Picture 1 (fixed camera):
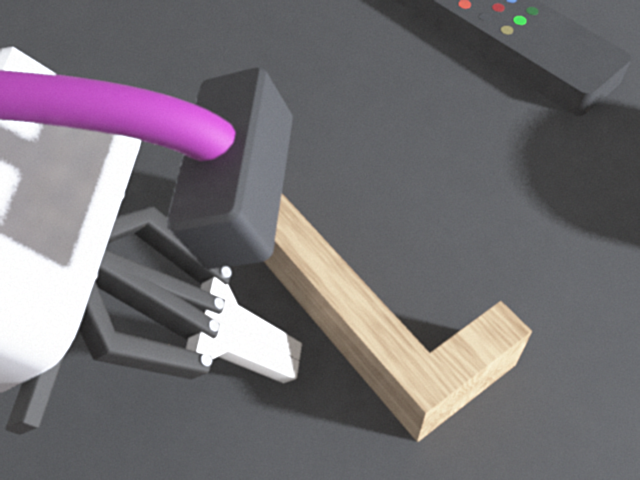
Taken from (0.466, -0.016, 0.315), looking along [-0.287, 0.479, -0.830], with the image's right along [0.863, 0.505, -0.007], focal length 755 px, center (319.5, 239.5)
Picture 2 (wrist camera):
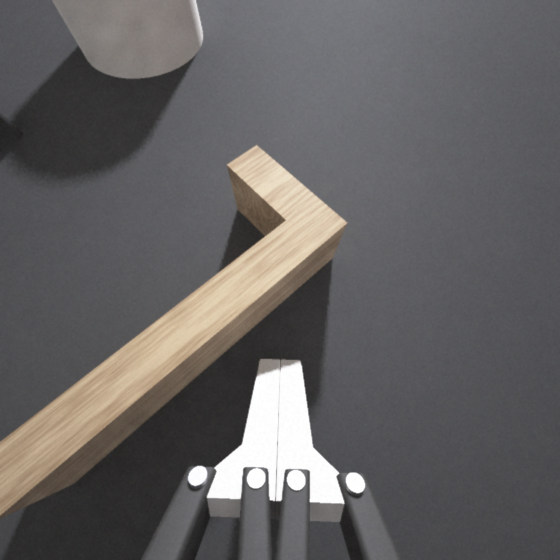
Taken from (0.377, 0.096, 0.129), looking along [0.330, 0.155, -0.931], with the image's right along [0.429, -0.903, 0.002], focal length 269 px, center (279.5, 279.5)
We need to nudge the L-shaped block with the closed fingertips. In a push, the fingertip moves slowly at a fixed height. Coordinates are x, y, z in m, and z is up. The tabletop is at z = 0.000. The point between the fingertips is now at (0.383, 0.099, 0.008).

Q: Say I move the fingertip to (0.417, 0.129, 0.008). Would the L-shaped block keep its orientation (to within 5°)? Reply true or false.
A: false

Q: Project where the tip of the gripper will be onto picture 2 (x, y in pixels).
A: (253, 273)

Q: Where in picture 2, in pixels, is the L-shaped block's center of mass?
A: (218, 301)

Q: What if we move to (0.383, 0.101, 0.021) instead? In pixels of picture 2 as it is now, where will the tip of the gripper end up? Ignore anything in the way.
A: (276, 363)

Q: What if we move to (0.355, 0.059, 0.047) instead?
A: (383, 545)
